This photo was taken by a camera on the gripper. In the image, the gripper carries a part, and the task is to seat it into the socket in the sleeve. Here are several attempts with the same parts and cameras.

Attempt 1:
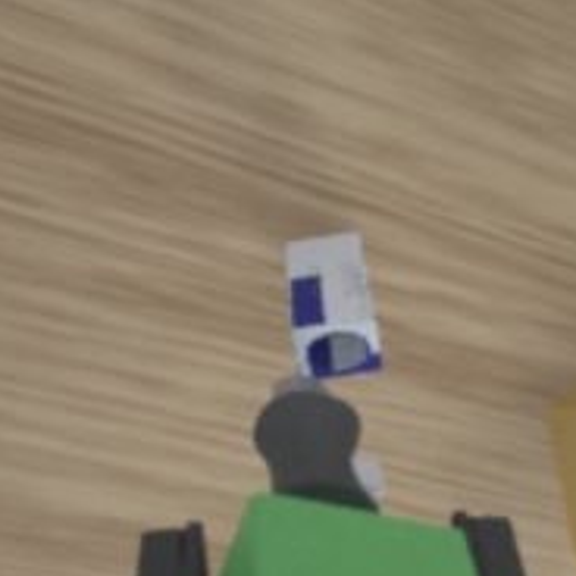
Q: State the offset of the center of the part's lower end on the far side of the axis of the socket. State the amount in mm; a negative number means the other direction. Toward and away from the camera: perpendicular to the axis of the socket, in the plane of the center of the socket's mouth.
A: 5
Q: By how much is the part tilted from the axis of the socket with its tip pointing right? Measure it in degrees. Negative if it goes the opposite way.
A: -2

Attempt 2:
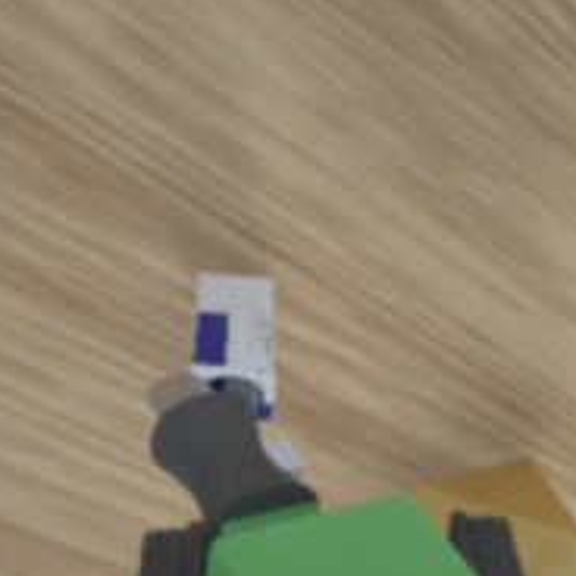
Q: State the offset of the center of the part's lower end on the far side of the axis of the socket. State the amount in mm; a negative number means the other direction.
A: -4
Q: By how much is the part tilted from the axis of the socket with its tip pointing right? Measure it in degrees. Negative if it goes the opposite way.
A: -26

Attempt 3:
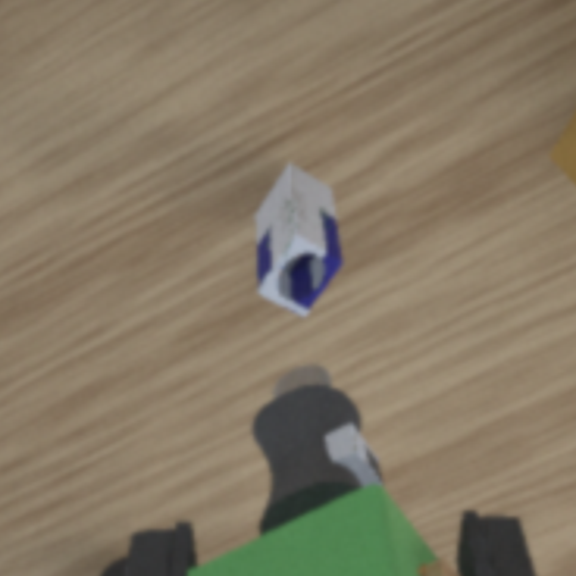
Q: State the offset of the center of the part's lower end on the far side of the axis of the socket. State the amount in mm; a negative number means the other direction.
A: 3
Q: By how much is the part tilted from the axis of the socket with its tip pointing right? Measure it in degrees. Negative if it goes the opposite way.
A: -2

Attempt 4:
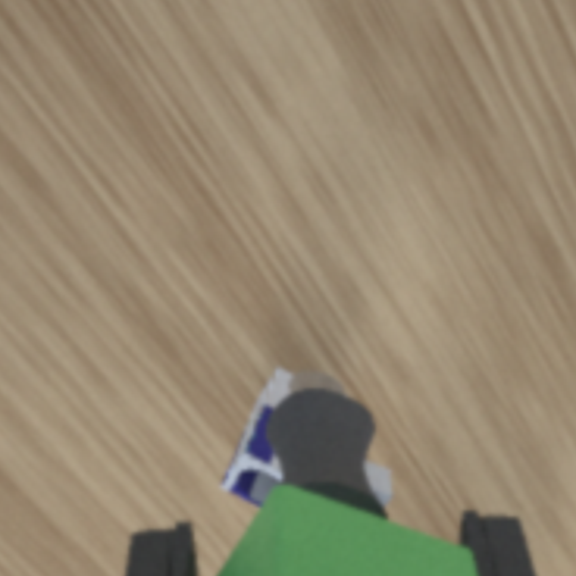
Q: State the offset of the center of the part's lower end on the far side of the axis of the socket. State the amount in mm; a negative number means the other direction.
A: -30
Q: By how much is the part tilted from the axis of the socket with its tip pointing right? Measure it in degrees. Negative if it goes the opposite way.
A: -14

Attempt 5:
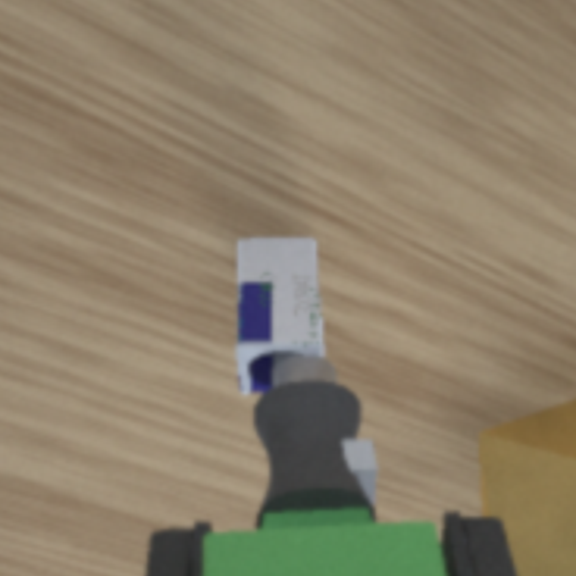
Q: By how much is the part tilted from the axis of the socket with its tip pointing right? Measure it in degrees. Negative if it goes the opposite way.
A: -1

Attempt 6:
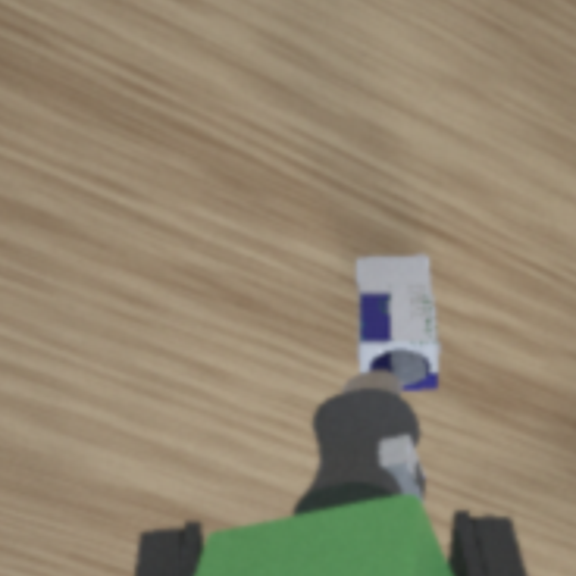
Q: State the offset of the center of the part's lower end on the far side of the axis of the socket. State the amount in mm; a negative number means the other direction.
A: -3
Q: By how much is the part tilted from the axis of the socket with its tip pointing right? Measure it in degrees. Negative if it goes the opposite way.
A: 6

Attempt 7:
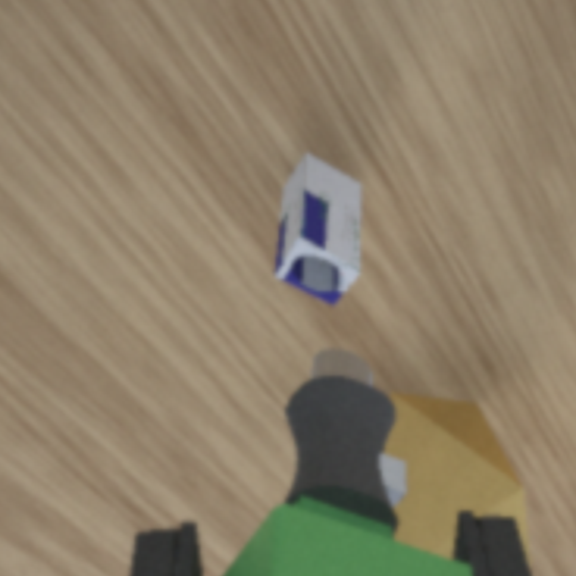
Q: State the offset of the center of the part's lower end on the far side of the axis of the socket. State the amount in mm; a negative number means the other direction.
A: -10
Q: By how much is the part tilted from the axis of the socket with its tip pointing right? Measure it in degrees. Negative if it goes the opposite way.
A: 0
